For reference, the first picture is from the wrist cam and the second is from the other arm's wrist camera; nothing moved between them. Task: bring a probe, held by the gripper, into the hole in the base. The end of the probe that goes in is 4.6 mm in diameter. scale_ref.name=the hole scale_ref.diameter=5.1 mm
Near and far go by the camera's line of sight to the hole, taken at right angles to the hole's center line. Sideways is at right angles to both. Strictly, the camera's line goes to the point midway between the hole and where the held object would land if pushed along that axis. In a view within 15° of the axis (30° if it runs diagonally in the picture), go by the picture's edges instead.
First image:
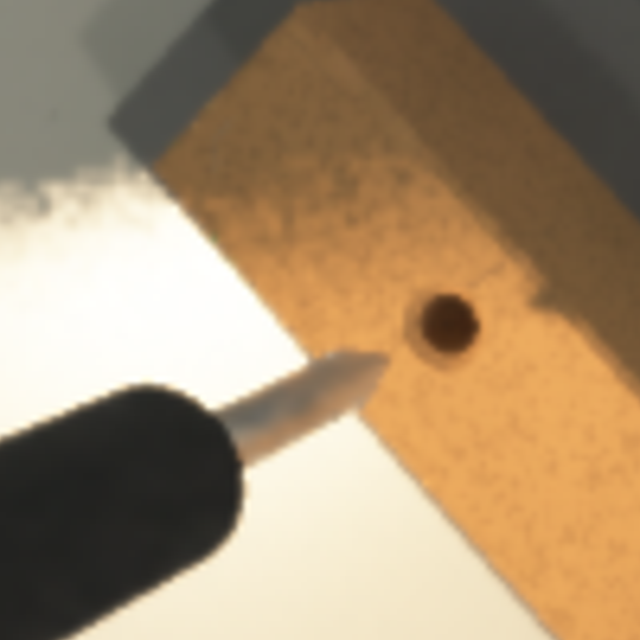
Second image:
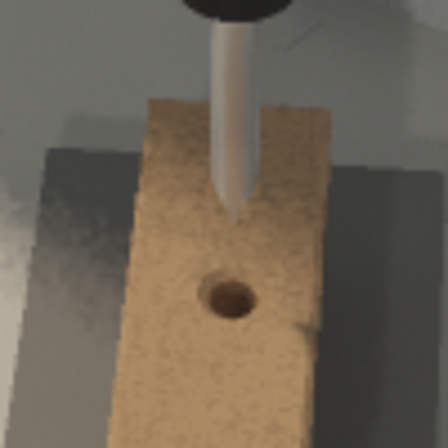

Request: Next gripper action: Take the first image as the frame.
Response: It's lined up and straight, so slide it straight in.

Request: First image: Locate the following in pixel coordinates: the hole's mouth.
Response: [443, 327]

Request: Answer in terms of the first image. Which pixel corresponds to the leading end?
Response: [385, 359]

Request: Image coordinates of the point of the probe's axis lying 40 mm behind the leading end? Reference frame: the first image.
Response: [108, 501]

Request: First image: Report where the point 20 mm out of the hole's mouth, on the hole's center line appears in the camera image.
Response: [335, 383]

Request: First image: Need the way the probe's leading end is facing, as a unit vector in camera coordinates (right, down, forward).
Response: [0.48, 0.00, 0.88]

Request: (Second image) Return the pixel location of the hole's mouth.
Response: [232, 293]

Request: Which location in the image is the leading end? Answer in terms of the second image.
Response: [234, 220]

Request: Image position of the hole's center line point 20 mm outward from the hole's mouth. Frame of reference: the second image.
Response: [234, 164]

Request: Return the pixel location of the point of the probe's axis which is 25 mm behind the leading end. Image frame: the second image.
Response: [236, 45]

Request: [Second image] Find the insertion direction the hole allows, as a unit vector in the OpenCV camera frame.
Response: [-0.03, 0.56, 0.83]

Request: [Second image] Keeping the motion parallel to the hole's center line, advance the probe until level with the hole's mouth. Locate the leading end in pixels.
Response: [233, 294]

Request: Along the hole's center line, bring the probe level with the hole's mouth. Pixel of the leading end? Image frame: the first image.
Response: [446, 327]
